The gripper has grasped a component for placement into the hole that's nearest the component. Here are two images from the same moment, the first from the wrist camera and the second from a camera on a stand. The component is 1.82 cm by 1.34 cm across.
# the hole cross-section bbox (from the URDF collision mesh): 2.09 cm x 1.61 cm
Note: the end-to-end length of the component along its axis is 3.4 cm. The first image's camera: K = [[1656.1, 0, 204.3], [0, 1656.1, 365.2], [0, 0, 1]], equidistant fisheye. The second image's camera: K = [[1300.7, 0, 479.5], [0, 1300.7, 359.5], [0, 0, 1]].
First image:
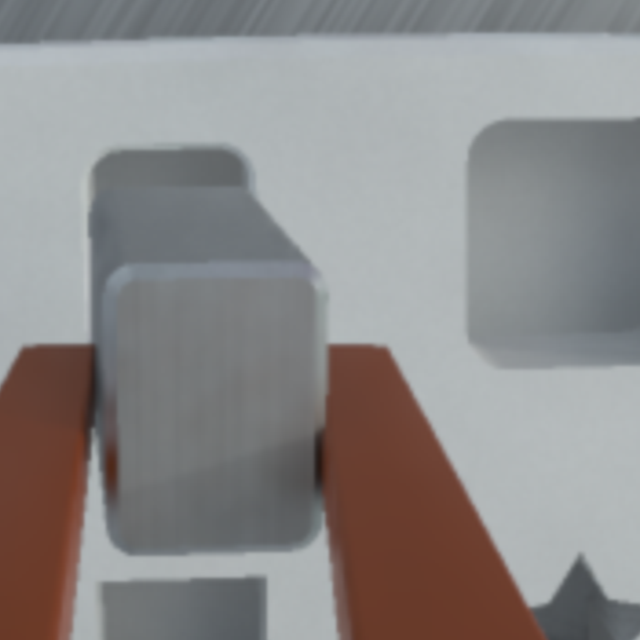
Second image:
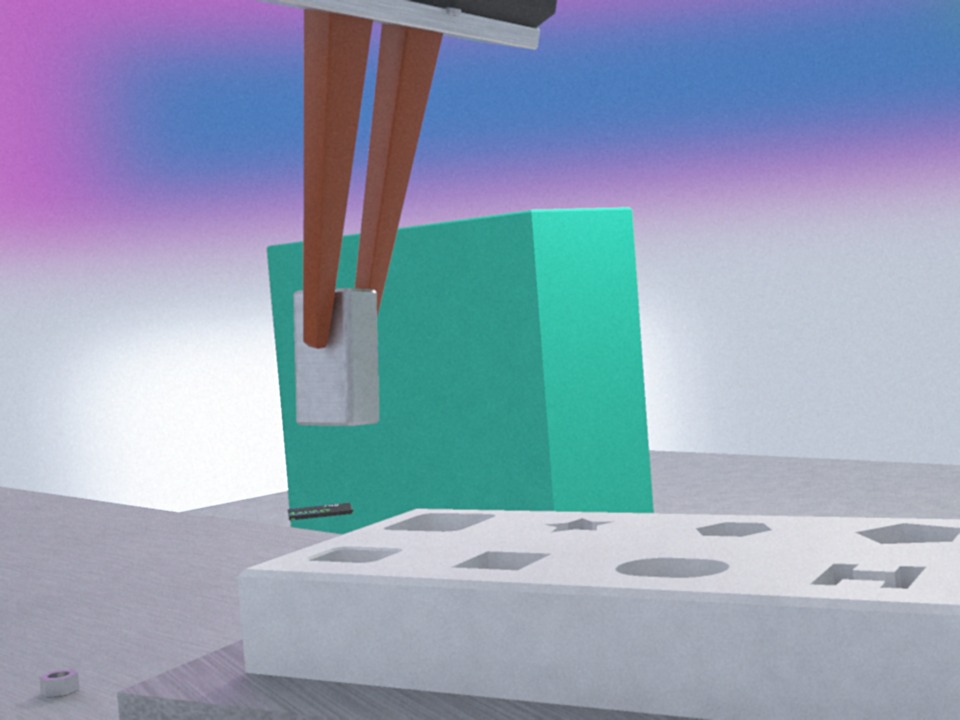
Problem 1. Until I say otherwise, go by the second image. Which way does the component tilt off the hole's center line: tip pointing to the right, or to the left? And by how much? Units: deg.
left, 3°
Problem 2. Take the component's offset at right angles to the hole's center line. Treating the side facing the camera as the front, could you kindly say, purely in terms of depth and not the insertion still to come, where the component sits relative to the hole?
Behind it
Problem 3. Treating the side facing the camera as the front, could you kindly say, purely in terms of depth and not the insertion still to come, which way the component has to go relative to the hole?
Toward the front
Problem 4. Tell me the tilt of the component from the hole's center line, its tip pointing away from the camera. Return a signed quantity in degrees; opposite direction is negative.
-2
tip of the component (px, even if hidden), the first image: (173, 299)
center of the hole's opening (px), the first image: (170, 254)
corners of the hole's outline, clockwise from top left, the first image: (86, 152), (249, 147), (253, 354), (94, 358)
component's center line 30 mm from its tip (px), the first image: (210, 397)
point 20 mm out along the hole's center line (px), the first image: (172, 288)
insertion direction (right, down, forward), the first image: [-0.03, -0.22, 0.98]
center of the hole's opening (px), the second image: (353, 554)
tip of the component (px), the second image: (338, 423)
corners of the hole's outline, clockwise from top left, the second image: (302, 559), (339, 546), (405, 549), (369, 562)
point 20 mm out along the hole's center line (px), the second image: (347, 477)
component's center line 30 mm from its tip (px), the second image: (335, 306)
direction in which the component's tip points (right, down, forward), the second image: [0.02, 1.00, 0.01]
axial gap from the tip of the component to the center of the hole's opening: 33.7 mm
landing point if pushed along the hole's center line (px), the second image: (349, 554)
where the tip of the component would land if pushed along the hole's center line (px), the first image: (170, 238)
